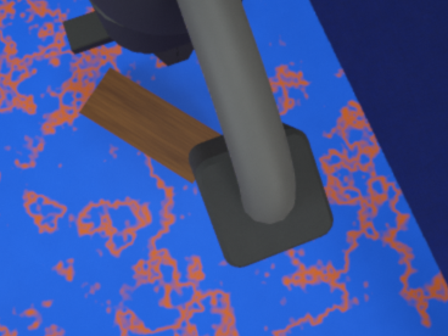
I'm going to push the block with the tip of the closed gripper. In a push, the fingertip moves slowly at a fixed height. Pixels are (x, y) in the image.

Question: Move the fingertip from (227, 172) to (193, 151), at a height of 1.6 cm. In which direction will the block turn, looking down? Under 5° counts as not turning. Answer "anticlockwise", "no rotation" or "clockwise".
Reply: no rotation
